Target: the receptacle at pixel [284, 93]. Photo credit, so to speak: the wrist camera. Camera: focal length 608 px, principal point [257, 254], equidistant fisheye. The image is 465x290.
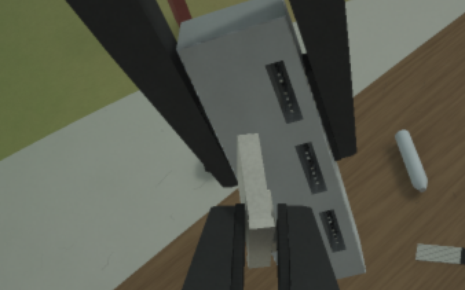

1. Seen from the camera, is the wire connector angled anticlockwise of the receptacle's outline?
No

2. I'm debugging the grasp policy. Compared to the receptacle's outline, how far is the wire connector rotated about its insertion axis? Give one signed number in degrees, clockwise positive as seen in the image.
18.1°

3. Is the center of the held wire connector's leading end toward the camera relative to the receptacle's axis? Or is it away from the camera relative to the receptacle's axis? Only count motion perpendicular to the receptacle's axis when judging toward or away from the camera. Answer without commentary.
away

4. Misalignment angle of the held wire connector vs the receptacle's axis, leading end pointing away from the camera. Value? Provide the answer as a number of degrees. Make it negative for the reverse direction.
-19.3

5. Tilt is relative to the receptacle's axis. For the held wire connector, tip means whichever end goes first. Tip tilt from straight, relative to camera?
19.3° toward the camera.

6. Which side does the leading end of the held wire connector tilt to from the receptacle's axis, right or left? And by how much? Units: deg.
4.6 deg left

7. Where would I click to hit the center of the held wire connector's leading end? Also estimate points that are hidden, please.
[247, 157]

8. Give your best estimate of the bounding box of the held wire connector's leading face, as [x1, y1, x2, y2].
[237, 132, 258, 179]

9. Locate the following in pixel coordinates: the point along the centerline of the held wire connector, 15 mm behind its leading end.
[255, 214]

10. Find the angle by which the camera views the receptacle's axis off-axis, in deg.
32.7

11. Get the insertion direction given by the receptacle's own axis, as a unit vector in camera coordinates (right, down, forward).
[-0.03, -0.74, 0.67]

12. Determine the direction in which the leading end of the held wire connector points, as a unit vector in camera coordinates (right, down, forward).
[-0.13, -0.91, 0.39]

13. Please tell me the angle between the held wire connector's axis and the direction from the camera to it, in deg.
57.6

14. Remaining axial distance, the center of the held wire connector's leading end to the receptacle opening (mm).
24.4 mm

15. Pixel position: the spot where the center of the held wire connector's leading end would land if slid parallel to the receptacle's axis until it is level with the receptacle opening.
[245, 99]

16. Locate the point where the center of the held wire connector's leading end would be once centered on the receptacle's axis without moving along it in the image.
[291, 150]

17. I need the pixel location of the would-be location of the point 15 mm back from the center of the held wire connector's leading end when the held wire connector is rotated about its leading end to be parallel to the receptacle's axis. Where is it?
[248, 201]
